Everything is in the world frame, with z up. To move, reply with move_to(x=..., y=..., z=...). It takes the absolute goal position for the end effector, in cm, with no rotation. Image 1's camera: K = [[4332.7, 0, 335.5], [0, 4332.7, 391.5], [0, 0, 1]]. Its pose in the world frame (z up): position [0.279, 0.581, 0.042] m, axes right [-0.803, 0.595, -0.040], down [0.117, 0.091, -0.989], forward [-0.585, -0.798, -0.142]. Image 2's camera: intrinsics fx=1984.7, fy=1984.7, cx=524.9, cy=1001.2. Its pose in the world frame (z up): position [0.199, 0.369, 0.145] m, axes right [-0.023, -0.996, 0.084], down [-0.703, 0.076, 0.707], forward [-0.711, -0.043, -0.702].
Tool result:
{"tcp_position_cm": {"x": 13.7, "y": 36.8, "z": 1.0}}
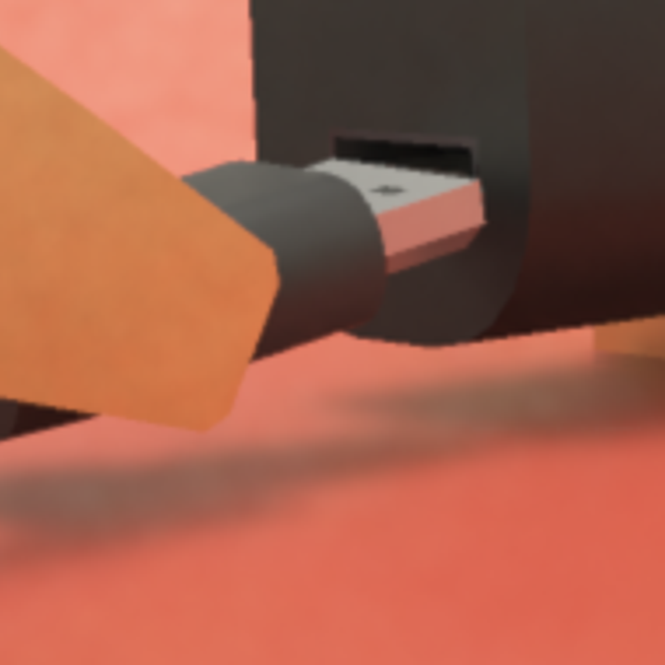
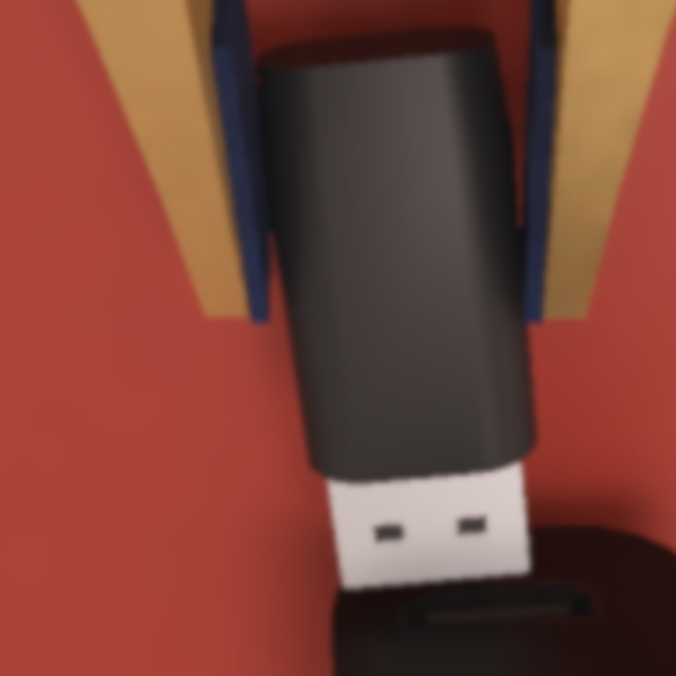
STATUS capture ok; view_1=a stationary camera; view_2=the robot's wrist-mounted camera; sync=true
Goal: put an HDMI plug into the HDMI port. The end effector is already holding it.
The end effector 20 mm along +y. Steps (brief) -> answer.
Now at {"x": 13.7, "y": 36.8, "z": 1.0}
Move by {"x": 0.0, "y": 2.0, "z": 0.0}
x: 13.7 + 0.0 = 13.7
y: 36.8 + 2.0 = 38.8
z: 1.0 + 0.0 = 1.0
=> move_to(x=13.7, y=38.8, z=1.0)

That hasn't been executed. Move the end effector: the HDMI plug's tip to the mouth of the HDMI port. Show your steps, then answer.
Now at {"x": 13.7, "y": 36.8, "z": 1.0}
Move by {"x": -0.3, "y": -0.5, "z": 0.1}
x: 13.7 - 0.3 = 13.4
y: 36.8 - 0.5 = 36.3
z: 1.0 + 0.1 = 1.1
=> move_to(x=13.4, y=36.3, z=1.1)
